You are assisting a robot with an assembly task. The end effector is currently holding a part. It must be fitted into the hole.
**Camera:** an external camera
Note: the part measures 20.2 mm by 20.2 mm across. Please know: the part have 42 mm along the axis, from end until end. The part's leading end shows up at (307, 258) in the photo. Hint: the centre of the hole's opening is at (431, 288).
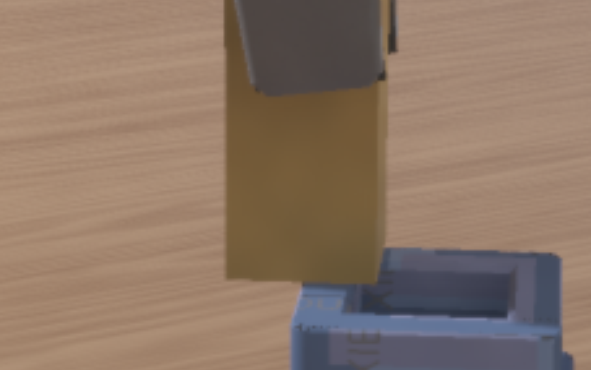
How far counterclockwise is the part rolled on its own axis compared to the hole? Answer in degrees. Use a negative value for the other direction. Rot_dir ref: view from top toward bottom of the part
0
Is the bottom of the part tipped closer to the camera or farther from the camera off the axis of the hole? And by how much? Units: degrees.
0°
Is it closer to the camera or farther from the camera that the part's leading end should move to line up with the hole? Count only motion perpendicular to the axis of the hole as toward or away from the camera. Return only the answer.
closer
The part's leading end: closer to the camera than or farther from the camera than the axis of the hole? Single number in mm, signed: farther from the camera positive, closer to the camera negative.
11.3
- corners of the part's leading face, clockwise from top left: (243, 234), (386, 238), (376, 284), (225, 279)
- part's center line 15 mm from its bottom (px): (308, 153)
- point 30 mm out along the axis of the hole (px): (436, 69)
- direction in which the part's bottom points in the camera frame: [-0.01, 0.96, 0.28]
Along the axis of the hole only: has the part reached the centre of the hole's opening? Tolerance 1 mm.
yes
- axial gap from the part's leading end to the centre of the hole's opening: 0.2 mm
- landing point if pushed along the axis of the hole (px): (307, 259)
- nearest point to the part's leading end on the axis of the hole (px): (431, 287)
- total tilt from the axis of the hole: 0°
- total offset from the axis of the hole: 20.3 mm
